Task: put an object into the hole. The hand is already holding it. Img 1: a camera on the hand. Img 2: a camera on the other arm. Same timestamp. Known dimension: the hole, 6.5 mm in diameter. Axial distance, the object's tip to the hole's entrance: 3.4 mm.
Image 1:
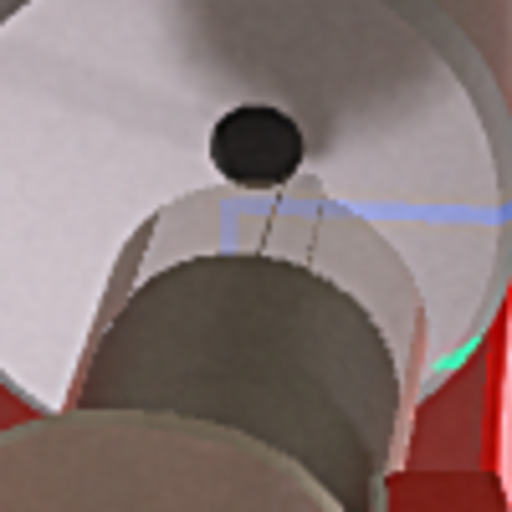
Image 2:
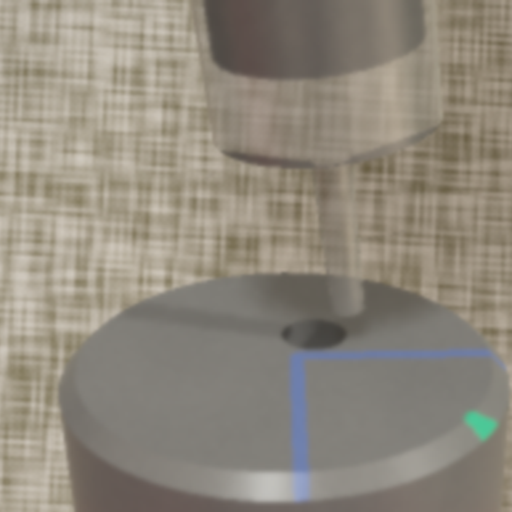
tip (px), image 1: [302, 192]
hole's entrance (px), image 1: [256, 147]
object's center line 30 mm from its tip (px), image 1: [236, 432]
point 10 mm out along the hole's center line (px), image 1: [250, 220]
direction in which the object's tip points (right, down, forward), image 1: [0.13, -0.64, 0.76]
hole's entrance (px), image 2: [314, 334]
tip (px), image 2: [348, 308]
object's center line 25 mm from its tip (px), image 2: [317, 40]
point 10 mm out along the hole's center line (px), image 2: [312, 237]
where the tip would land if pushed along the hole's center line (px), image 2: [348, 340]
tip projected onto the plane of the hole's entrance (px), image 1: [303, 168]

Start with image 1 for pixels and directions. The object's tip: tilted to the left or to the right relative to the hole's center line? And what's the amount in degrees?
right, 6°

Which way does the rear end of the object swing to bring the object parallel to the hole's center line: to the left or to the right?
right

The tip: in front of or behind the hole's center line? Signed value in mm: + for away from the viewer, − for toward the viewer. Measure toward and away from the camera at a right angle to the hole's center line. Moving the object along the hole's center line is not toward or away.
1.3

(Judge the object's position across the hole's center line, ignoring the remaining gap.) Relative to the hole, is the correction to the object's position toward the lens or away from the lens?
Toward the lens

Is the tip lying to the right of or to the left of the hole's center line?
right

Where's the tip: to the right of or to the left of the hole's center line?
right

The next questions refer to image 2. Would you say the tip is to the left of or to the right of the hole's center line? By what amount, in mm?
right, 3.3 mm

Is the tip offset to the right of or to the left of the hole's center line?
right
